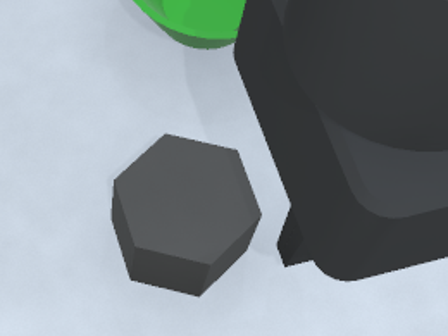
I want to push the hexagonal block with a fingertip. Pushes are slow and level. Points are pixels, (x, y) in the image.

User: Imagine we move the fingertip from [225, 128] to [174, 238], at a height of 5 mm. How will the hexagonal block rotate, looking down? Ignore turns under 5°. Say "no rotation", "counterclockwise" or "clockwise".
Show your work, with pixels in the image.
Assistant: In the image, it goes mostly down.
The center of mass is at [182, 216]. Projected to the push's height, it's at [179, 229].
The push's line passes through the center of mass.
Pushing down, through the center of mass, slides it with almost no turn.
Answer: no rotation
